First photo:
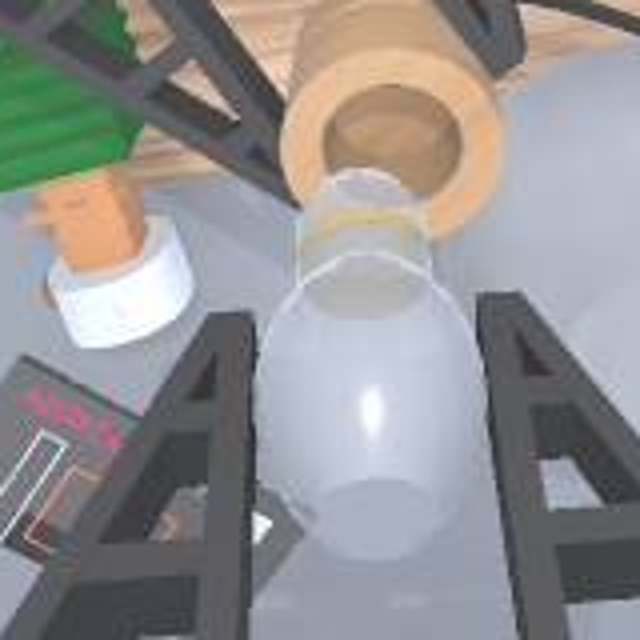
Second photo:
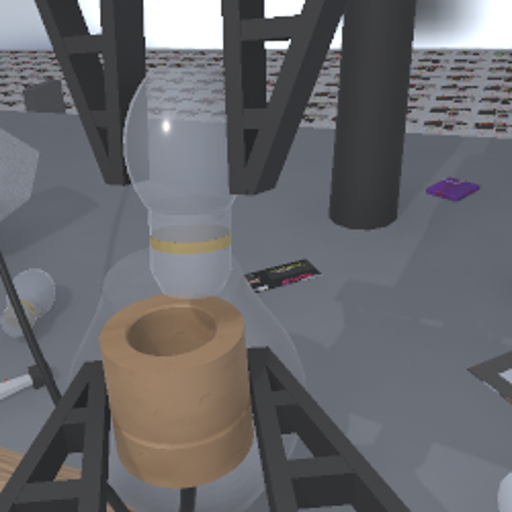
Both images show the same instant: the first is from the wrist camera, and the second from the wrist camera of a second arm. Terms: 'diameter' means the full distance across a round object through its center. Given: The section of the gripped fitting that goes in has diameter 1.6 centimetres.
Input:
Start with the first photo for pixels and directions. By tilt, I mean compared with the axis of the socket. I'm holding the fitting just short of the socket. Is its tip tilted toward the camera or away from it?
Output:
Toward the camera.
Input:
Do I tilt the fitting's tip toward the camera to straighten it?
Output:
No.
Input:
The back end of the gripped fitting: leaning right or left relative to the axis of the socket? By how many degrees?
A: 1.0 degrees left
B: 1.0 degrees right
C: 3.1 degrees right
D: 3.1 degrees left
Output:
C
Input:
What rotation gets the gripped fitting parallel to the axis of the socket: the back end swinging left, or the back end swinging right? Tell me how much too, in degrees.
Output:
3.1 degrees left
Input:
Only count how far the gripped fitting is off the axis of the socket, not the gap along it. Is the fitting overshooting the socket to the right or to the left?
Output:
left
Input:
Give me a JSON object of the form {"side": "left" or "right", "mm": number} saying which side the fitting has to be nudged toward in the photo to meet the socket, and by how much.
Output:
{"side": "right", "mm": 4.0}
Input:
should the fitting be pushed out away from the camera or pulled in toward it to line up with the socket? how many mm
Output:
pulled in toward the camera, 3.0 mm
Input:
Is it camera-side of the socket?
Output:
No.
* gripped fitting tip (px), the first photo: x=360, y=204
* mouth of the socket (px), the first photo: x=392, y=150
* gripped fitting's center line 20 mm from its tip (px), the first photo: x=366, y=328
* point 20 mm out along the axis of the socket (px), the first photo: x=393, y=237
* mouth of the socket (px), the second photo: x=171, y=328
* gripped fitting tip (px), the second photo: x=192, y=289
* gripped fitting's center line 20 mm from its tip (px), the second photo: x=188, y=189
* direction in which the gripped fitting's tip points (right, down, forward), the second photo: [0.04, 0.99, 0.09]
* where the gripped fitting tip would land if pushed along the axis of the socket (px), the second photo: x=196, y=325
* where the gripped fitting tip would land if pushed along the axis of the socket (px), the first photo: x=361, y=170
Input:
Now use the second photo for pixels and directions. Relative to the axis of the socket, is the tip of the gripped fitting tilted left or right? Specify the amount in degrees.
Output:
4.4 degrees left
